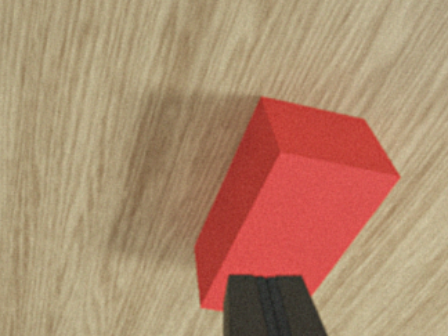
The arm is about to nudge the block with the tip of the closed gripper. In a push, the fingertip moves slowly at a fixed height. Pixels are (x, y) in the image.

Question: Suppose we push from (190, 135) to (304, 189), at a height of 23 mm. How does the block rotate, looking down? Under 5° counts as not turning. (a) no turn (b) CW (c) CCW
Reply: b

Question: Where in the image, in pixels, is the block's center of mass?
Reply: (278, 218)

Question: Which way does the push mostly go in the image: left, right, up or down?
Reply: right
